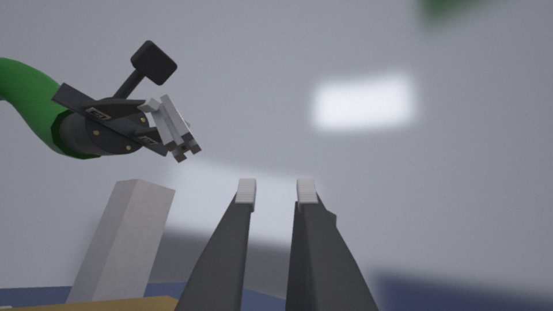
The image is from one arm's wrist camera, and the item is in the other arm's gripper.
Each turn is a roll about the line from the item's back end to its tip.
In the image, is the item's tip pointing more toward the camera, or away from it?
toward
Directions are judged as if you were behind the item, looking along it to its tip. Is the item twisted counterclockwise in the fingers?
yes
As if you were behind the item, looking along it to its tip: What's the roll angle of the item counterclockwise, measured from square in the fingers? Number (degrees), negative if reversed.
21
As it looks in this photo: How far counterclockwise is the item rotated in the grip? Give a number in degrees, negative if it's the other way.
-21
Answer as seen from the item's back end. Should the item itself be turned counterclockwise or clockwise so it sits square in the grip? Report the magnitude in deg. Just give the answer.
clockwise, 21°
